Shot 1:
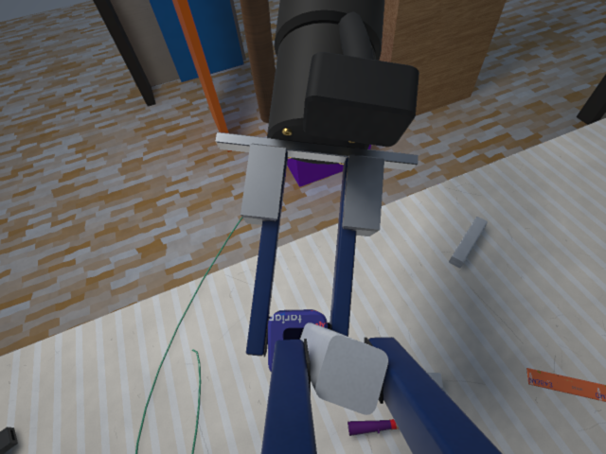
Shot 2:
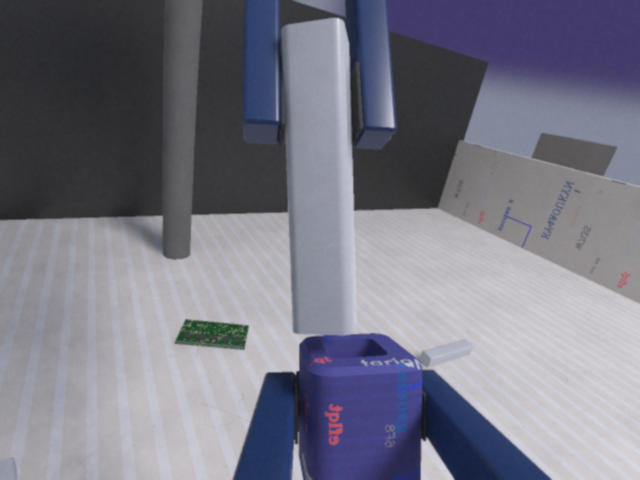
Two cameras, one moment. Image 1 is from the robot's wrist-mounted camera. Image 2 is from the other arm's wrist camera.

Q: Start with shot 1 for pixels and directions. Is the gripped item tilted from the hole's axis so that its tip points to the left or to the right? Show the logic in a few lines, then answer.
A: Tip at [316, 343]
50 mm back along its center line: [335, 359]
If it were straight, that would be at [328, 364]
The difference has a component of 6.9 px to the right
At about 3.2 px/mm, that's 6.9 / 3.2 = 2.2 mm
Its rear end leans asin(2.2 / 50) = 3° that way, so its tip points to the left
Final answer: left
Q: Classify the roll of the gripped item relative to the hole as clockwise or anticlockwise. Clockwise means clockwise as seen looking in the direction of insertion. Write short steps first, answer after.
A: Across its tip, its midline runs from [311, 360] to [321, 326]
Matched to the hole, that would run from [317, 361] to [316, 325]
So it's rolled about 21° clockwise
Final answer: clockwise
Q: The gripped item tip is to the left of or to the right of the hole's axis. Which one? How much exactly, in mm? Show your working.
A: Tip at [316, 343], hole at [299, 344]
Gap along the axis ≈ 6.5 mm
Pushed straight in, it lands at [315, 341]
Its miss has a component of 16.2 px to the right
Scale that way ≈ 2.11 px/mm
Offset = 16.2 / 2.11 = 7.7 mm
Final answer: right, 7.7 mm
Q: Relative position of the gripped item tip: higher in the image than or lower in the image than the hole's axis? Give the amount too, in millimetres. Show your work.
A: Tip at [316, 343], hole at [299, 344]
Gap along the axis ≈ 6.5 mm
Pushed straight in, it lands at [315, 341]
Its miss has a component of 3.1 px toward the top of the picture
Scale that way ≈ 2.22 px/mm
Offset = 3.1 / 2.22 = 1.4 mm
Final answer: higher, 1.4 mm
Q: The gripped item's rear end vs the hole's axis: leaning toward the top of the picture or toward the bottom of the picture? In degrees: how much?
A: up, 2 deg
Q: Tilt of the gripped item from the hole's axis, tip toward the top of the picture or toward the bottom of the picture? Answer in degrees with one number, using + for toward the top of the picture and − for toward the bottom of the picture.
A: -2
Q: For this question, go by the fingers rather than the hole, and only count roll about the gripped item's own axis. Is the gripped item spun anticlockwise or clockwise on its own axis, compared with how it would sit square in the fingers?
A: clockwise
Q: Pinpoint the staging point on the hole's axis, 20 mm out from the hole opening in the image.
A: [300, 351]
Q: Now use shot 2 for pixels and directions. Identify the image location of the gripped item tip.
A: [326, 325]
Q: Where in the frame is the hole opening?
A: [353, 347]
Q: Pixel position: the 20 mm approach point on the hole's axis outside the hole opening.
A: [353, 273]
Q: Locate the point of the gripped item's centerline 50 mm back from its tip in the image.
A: [319, 134]
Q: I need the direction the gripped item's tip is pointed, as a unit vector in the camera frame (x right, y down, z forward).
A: [0.03, 1.00, 0.05]
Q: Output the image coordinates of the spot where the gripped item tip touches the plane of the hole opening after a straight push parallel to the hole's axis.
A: [326, 350]
